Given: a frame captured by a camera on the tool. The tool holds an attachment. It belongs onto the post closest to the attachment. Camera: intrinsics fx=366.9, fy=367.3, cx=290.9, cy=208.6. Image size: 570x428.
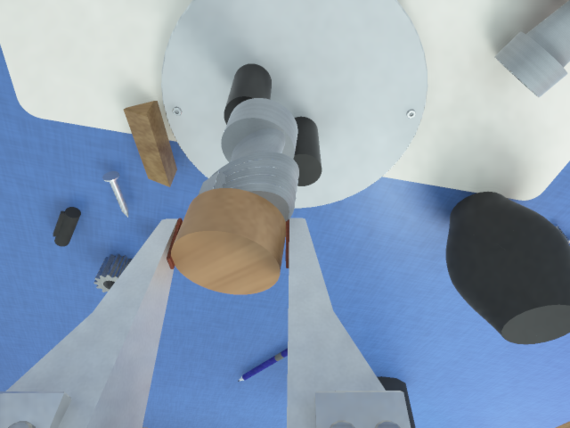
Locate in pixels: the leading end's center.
(263, 129)

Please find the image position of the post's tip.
(246, 117)

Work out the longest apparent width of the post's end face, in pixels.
45

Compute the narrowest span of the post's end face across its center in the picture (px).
39

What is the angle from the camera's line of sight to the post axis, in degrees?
29

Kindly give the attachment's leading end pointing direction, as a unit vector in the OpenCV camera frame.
[0.11, -0.73, 0.68]

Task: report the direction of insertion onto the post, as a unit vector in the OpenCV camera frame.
[0.00, -0.67, 0.74]

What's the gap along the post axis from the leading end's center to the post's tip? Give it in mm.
12.0 mm

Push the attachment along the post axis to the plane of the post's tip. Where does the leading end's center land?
(264, 116)

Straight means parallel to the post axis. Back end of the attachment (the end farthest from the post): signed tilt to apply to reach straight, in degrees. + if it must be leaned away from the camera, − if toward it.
-6°

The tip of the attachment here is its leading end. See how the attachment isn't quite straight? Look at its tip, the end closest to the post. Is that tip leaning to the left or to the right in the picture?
Right

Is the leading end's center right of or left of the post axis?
Right

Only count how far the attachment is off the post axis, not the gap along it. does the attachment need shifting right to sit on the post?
no

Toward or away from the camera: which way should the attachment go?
Away from the camera

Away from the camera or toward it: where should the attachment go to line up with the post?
Away from it
